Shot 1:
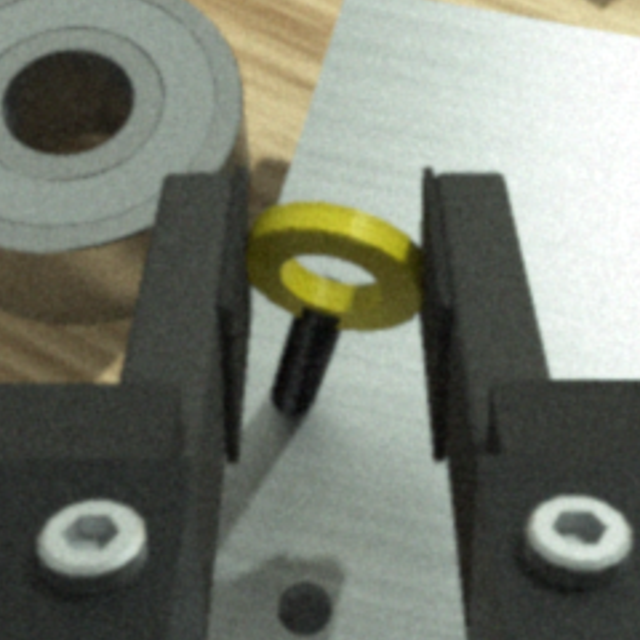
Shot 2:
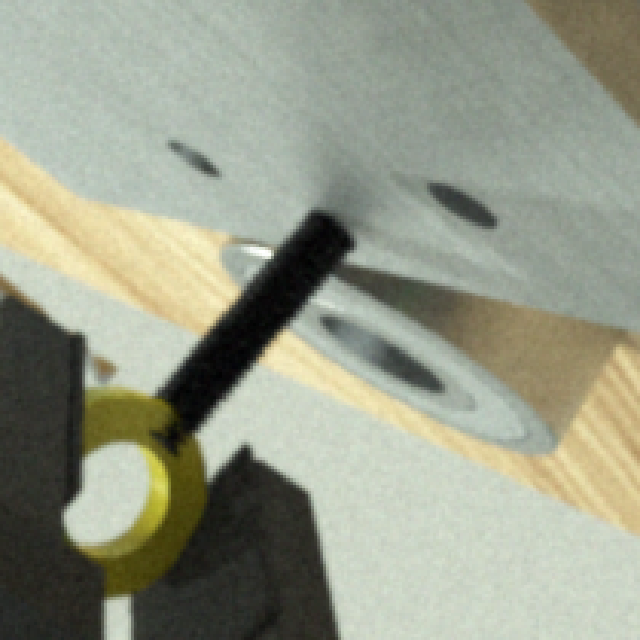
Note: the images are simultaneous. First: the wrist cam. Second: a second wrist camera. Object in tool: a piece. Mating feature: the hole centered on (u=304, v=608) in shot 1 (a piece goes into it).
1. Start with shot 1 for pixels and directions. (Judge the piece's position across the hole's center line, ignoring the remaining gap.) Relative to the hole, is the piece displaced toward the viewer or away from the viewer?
Away from the viewer
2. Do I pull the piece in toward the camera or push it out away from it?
Pull it in toward the camera, 22.4 mm.
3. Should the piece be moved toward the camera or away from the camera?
toward the camera
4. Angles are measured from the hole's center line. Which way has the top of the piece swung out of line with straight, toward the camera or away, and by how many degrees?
Toward the camera, 2.0°
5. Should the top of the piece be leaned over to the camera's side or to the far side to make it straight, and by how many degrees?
To the far side, 2.0 degrees.
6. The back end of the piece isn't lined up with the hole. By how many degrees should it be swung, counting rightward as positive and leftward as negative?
-9.2°
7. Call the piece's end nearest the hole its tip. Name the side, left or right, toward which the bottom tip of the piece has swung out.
left
